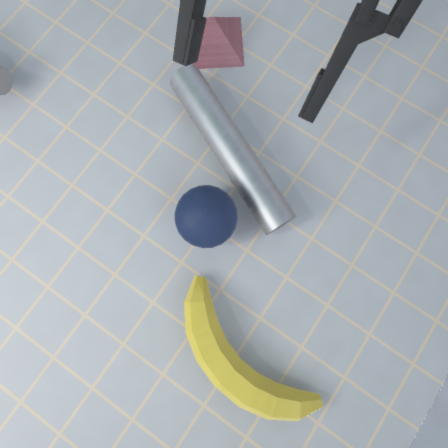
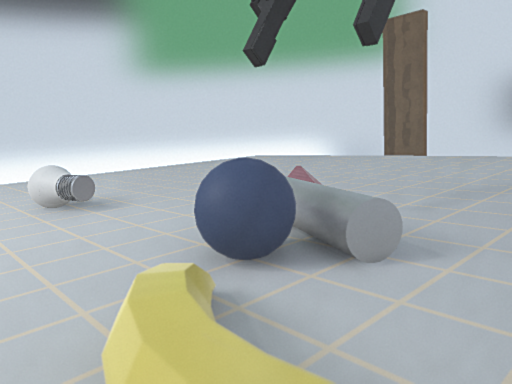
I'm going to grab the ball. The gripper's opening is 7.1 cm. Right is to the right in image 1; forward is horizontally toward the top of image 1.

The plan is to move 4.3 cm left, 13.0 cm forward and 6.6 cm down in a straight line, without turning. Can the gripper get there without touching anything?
Yes.
